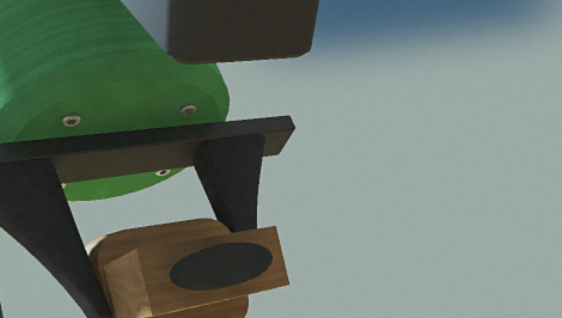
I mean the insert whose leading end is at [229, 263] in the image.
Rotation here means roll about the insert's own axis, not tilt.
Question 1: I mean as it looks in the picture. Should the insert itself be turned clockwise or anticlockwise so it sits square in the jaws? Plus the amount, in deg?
anticlockwise, 2°
